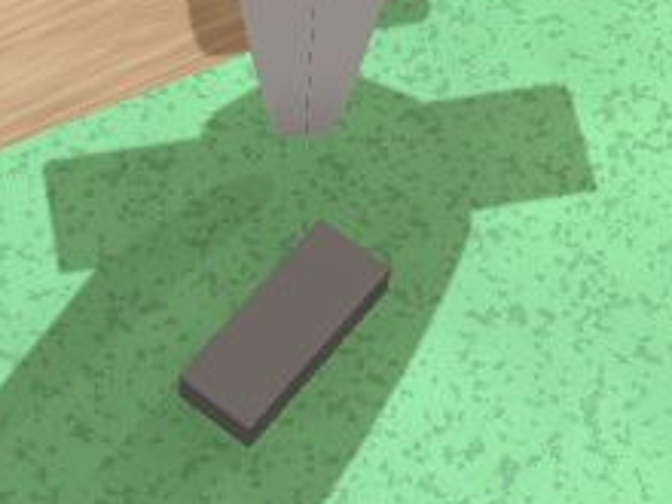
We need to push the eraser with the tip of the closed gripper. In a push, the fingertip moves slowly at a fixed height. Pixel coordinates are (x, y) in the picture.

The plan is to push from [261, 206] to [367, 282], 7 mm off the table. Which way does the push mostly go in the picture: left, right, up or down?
right

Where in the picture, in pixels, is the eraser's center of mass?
[285, 331]

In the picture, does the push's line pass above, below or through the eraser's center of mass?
Above it

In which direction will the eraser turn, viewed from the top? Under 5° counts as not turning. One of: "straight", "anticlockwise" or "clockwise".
clockwise
